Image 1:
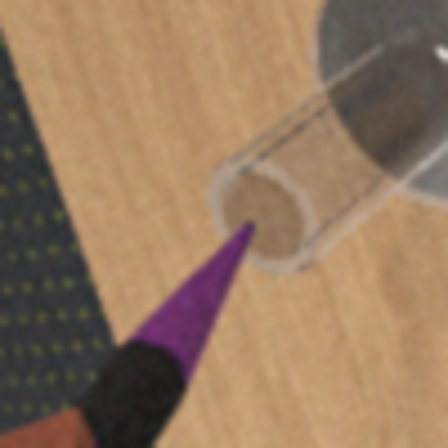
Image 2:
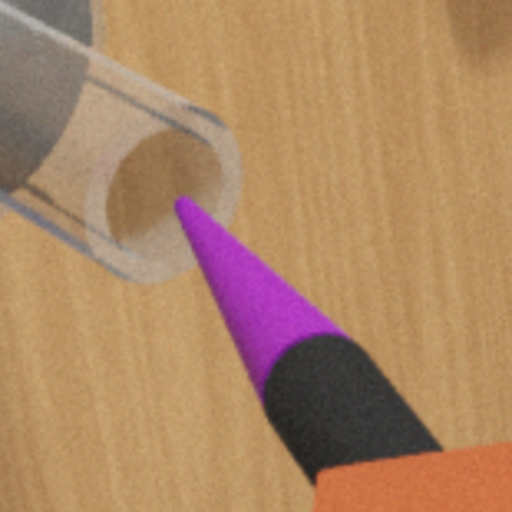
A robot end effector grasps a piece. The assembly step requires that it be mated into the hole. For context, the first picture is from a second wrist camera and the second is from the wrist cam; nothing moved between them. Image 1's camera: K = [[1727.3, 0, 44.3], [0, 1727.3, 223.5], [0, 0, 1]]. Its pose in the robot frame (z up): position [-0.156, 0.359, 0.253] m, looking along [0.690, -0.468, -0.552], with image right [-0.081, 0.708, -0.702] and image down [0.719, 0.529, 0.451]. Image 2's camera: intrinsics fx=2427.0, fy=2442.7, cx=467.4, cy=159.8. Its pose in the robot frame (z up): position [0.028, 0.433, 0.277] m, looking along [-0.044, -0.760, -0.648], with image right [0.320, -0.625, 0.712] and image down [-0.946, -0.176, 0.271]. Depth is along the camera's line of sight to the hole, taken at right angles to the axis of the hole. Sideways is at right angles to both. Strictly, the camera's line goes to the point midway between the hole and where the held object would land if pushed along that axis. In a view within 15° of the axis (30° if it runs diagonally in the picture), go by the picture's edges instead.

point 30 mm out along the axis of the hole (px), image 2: [348, 301]
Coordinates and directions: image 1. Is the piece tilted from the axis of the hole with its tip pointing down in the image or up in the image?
up
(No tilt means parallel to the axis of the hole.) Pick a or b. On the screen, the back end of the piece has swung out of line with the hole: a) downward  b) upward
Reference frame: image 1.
a
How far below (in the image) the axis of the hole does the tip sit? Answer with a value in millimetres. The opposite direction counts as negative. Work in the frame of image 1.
0
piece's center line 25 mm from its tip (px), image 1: [187, 318]
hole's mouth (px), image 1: [262, 216]
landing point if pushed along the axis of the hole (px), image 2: [164, 194]
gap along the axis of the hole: 3 mm
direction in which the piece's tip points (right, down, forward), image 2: [-0.39, -0.38, 0.84]
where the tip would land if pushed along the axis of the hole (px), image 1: [262, 216]
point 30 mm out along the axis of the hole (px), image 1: [130, 321]
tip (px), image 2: [183, 206]
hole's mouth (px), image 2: [165, 194]
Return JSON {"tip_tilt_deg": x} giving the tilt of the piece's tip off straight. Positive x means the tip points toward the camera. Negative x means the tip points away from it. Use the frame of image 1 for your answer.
{"tip_tilt_deg": -14}
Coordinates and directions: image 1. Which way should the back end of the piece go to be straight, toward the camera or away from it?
Away from the camera, by 14°.
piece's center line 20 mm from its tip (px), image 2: [247, 292]
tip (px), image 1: [248, 227]
